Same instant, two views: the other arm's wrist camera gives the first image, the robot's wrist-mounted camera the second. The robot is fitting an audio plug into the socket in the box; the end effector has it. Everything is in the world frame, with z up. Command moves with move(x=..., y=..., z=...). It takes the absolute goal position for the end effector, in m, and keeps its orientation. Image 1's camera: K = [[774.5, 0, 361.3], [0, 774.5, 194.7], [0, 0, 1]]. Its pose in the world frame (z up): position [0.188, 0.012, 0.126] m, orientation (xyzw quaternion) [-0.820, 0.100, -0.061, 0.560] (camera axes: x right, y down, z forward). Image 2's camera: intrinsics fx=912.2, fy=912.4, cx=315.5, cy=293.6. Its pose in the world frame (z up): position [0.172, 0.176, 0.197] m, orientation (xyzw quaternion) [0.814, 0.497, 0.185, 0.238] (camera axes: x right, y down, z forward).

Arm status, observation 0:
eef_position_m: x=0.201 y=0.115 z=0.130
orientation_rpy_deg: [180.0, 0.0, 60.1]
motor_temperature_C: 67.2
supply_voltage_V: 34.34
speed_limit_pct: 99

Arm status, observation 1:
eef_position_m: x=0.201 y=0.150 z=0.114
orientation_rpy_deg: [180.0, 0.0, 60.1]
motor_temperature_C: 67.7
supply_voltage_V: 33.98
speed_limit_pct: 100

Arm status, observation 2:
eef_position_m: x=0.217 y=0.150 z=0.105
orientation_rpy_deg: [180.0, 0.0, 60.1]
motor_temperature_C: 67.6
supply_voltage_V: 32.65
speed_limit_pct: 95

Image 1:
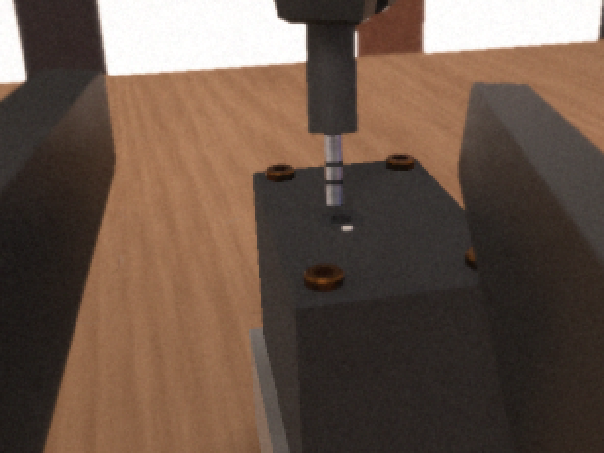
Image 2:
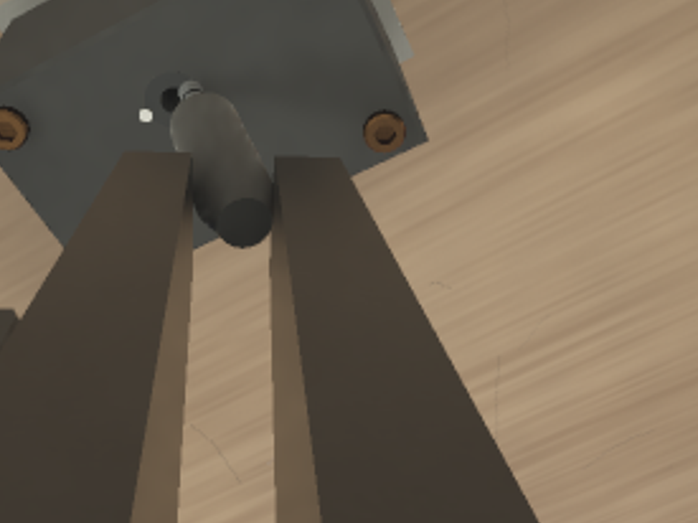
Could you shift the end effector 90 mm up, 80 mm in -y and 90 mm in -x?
move(x=0.127, y=0.070, z=0.195)

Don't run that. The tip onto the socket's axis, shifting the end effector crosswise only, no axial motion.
move(x=0.218, y=0.147, z=0.105)
